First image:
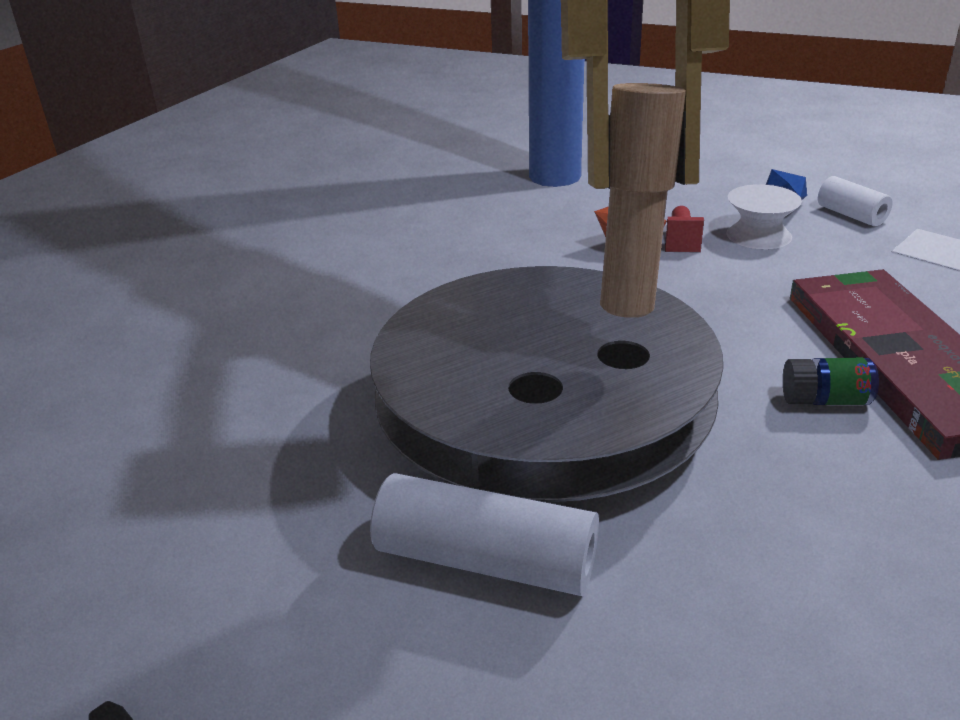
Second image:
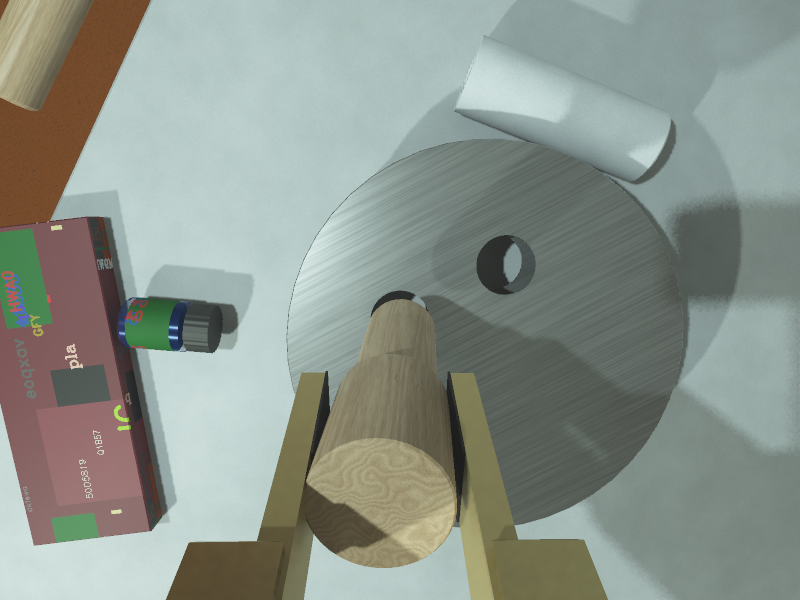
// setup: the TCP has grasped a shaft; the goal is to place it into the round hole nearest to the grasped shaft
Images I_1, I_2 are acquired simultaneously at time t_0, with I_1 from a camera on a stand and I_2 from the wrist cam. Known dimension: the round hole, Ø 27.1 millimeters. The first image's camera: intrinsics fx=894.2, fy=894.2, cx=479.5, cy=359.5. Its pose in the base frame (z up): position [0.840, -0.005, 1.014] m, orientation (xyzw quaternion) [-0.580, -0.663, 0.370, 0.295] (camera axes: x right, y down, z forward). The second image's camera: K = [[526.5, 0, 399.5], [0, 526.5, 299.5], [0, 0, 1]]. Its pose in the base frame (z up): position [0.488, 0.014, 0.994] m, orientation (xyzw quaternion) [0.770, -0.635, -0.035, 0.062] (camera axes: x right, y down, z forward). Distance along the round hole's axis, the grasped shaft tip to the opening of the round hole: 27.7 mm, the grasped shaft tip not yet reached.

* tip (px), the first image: (626, 309)
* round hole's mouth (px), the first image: (623, 354)
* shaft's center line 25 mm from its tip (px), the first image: (631, 261)
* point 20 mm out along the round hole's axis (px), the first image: (625, 321)
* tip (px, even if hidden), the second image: (401, 329)
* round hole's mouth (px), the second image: (400, 320)
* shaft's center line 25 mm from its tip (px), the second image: (398, 353)
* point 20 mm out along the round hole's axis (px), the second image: (401, 328)
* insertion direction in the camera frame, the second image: [-0.03, -0.14, 0.99]
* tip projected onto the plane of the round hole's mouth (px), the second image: (400, 317)
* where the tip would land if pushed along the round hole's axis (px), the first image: (623, 355)
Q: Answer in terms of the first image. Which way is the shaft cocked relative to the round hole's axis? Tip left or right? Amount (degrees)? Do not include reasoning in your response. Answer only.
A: 2.2 degrees left
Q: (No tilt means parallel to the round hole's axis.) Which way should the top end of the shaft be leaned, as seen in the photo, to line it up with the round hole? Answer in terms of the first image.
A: Left
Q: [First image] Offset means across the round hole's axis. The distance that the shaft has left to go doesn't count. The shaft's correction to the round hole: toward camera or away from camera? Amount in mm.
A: Away from camera, 1.1 mm.
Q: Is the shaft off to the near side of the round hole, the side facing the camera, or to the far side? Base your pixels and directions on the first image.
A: near
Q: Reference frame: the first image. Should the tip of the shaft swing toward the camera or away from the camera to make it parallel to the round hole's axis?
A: away
